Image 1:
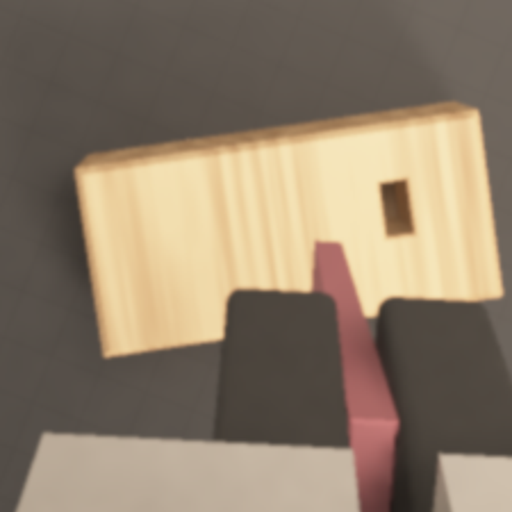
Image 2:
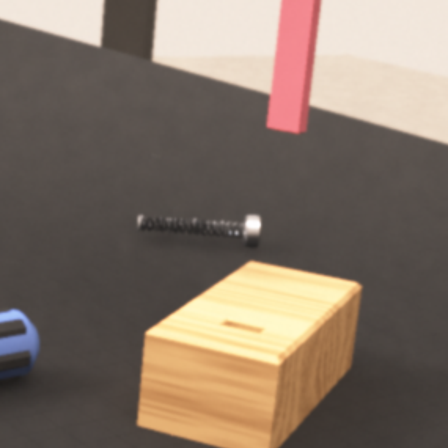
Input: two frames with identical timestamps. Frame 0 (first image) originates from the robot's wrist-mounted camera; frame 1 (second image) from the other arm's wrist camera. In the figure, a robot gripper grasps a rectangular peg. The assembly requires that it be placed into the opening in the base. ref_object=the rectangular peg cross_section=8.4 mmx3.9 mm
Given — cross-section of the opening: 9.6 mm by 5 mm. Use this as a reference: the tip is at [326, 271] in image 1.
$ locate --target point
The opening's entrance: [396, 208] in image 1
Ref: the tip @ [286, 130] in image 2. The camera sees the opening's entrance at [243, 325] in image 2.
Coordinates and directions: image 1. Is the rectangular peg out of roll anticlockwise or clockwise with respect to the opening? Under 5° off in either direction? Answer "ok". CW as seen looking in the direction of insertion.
Clockwise

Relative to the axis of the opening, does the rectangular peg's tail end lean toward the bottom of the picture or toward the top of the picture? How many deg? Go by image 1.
Down, 1°

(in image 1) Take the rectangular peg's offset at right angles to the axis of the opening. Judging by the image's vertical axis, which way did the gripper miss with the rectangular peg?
Down

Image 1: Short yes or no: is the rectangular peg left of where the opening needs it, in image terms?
Yes

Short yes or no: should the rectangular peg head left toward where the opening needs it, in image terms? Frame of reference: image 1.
No

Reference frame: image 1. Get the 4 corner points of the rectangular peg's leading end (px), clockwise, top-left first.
[314, 239], [342, 241], [338, 301], [310, 300]

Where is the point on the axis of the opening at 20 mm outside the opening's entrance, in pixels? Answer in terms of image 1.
[413, 226]

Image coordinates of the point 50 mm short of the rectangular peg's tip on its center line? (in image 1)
[348, 373]

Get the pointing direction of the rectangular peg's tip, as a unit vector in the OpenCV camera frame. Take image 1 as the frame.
[-0.02, -0.08, 1.00]

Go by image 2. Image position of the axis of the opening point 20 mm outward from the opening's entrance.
[252, 244]

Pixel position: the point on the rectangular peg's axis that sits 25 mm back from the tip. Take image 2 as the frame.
[298, 22]

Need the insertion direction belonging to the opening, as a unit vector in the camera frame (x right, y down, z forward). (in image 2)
[-0.08, 0.95, 0.31]

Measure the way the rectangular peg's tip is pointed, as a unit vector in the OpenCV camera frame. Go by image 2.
[-0.09, 0.96, 0.28]

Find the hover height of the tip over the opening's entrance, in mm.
44.6 mm

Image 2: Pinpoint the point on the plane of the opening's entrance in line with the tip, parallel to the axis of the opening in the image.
[265, 308]

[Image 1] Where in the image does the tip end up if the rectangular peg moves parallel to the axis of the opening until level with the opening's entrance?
[306, 221]
